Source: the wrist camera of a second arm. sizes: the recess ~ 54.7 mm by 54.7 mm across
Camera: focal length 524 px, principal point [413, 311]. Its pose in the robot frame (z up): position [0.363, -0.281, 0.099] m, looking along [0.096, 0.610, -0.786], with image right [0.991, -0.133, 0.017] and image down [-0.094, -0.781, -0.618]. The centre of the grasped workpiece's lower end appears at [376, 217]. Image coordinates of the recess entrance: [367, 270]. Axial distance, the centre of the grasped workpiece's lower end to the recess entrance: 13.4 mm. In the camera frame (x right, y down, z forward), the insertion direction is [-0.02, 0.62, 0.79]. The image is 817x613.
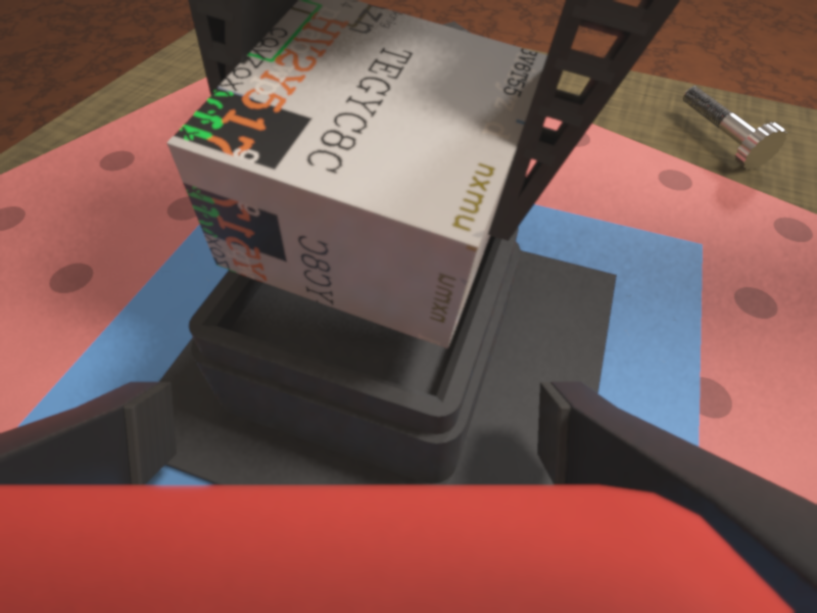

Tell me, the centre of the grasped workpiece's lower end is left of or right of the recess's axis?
Right
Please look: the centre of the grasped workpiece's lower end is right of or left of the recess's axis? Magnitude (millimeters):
Right, 3 mm
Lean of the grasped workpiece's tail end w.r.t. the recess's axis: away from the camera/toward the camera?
Toward
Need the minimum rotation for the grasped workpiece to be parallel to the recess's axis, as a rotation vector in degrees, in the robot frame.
[-7, -3, 0]
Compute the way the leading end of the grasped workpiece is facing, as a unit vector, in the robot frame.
[-0.05, 0.13, -0.99]
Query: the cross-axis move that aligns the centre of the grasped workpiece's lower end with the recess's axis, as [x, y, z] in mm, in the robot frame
[-3.1, -4.1, 0.0]
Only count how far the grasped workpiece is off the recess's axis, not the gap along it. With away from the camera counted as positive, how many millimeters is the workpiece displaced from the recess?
4 mm
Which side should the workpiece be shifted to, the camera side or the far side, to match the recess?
The camera side, 4 mm.
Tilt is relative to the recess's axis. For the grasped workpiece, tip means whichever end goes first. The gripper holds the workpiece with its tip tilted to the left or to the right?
The tip is tilted to the left.
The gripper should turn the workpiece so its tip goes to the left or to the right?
So the tip goes to the right.
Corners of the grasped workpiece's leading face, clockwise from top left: [321, 117], [511, 177], [447, 348], [216, 265]
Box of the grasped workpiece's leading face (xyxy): [216, 117, 511, 348]
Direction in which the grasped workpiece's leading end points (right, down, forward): [-0.08, 0.52, 0.85]
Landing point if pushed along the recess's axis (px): [378, 257]
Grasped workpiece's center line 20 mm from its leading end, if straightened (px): [372, 145]
